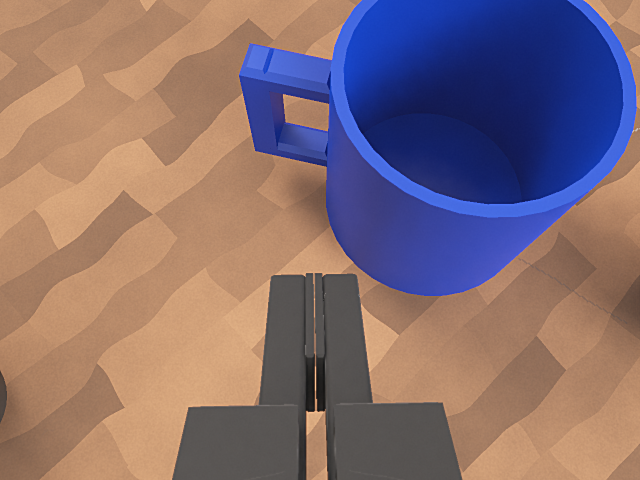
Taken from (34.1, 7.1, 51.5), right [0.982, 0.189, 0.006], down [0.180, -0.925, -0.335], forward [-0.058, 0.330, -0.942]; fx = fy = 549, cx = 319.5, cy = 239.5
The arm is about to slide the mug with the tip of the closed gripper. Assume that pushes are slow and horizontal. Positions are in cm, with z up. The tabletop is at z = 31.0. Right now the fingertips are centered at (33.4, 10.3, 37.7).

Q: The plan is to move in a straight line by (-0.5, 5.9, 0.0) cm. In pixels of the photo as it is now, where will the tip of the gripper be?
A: (337, 103)

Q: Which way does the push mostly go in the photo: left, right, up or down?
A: up

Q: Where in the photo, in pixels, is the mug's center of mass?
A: (427, 155)

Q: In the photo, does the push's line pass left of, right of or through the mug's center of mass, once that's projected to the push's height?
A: Left of it

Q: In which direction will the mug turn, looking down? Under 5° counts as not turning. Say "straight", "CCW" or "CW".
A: CW

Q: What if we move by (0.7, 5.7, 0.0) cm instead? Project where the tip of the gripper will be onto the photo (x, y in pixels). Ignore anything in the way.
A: (376, 116)

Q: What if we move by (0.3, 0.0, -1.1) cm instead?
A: (324, 310)

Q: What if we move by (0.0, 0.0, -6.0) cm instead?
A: (314, 338)

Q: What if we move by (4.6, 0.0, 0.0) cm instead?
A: (493, 333)

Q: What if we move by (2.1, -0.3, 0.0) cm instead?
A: (395, 326)

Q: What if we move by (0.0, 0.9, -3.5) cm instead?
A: (319, 299)

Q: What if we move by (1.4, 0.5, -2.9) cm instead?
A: (361, 314)

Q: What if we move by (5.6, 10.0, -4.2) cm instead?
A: (508, 99)
